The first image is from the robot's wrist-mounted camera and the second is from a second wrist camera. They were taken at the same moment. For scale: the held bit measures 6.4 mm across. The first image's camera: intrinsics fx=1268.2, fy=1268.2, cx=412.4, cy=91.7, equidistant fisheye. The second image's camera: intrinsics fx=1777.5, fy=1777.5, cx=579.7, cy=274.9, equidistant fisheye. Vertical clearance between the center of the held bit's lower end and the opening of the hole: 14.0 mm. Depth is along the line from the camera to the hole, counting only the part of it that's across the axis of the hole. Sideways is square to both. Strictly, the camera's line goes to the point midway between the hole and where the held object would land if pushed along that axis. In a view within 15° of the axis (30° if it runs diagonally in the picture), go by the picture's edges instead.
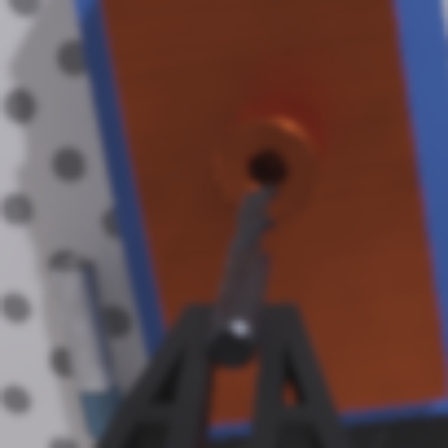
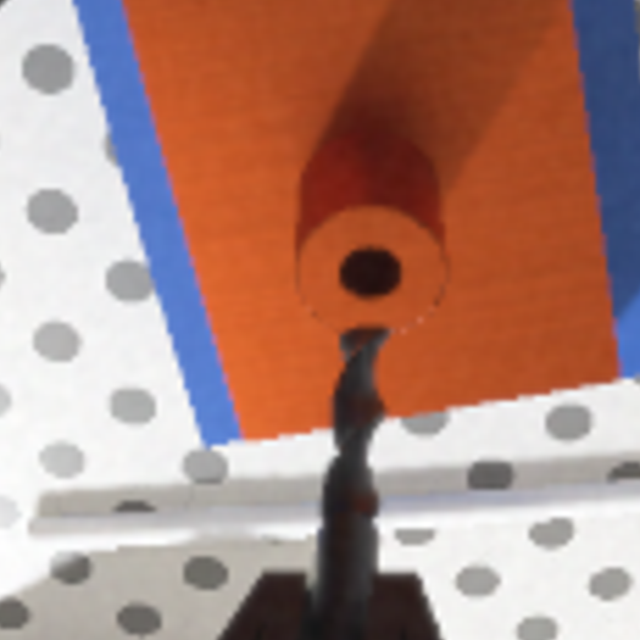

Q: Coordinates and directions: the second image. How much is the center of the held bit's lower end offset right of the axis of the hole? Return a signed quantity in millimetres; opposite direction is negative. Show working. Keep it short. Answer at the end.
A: Leading end at (365, 335), hole at (371, 274)
Gap along the axis ≈ 14.0 mm
Pushed straight in, it lands at (363, 271)
Its miss has a component of 7.7 px left
Scale that way ≈ 8.02 px/mm
Offset = 7.7 / 8.02 = 1.0 mm
So: -1.0
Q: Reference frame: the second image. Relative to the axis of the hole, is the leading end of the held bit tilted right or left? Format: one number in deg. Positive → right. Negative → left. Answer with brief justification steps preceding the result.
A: Leading end at (365, 335)
50 mm back along its center line: (341, 633)
If it were straight, that would be at (375, 631)
The difference has a component of 34.0 px left
At about 10.45 px/mm, that's 34.0 / 10.45 = 3.3 mm
Its back end leans asin(3.3 / 50) = 4° that way, so its leading end points right
So: 4
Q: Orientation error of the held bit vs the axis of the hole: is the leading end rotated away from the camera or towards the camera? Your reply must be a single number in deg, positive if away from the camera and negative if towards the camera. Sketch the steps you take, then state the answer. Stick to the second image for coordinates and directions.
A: If it were straight, the held bit would be seen about 34° from end-on
It's seen about 35° from end-on
Its back end leans 35 - 34 = 1° away from the camera, so its leading end points towards the camera
So: -1
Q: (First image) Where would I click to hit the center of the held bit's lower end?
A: (262, 196)
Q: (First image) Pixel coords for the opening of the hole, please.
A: (266, 170)
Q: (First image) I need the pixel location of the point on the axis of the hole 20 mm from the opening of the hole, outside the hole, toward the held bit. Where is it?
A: (252, 204)
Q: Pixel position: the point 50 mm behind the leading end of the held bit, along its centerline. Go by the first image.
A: (239, 306)
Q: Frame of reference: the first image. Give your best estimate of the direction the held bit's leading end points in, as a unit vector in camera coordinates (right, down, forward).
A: [-0.05, -0.21, 0.98]
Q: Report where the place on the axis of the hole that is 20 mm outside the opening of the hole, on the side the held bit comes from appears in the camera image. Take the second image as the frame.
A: (374, 367)
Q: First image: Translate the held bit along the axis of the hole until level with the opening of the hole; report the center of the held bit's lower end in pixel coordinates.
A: (272, 173)
